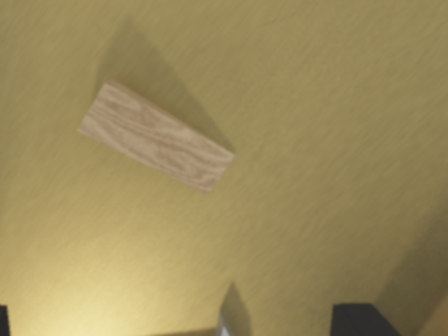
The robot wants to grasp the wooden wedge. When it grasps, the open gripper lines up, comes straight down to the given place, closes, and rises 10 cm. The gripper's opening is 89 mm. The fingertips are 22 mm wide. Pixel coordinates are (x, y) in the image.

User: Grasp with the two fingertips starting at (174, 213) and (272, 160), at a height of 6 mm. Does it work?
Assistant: No
